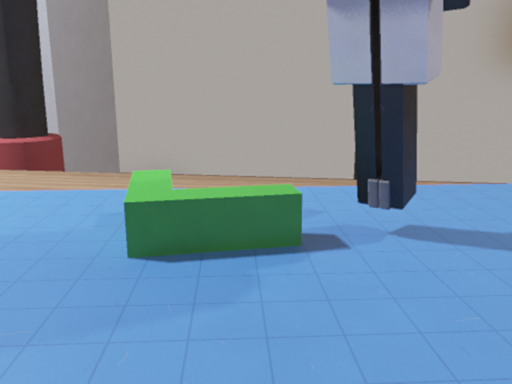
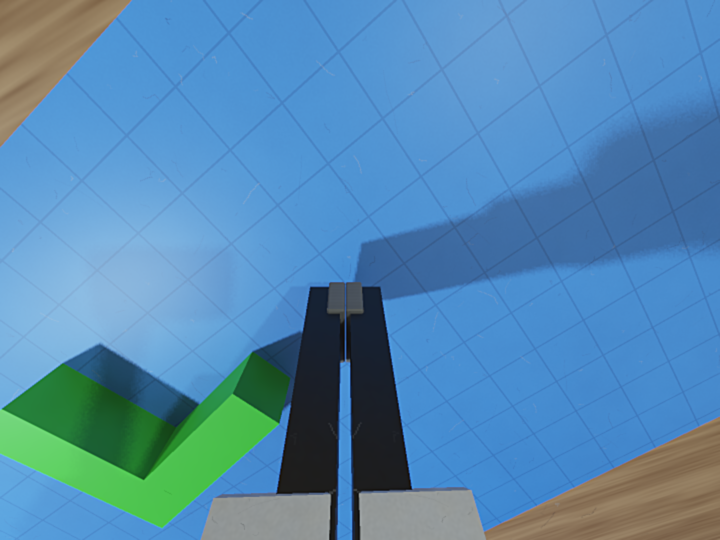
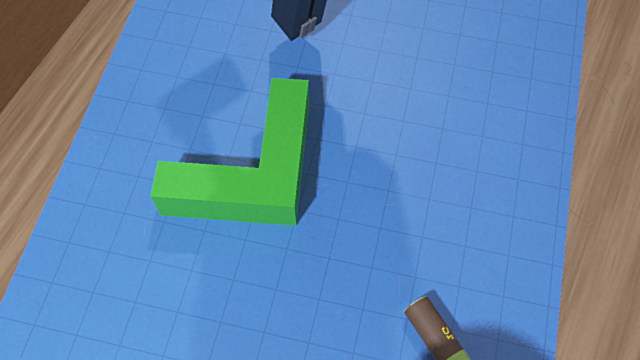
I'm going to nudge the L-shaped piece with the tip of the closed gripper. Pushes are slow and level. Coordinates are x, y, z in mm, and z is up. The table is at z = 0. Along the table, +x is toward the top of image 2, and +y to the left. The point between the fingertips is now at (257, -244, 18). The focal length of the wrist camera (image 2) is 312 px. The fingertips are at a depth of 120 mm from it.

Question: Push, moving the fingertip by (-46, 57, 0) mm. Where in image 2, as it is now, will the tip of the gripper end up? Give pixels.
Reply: (214, 406)

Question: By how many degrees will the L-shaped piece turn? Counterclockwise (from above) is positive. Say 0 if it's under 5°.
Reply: 0
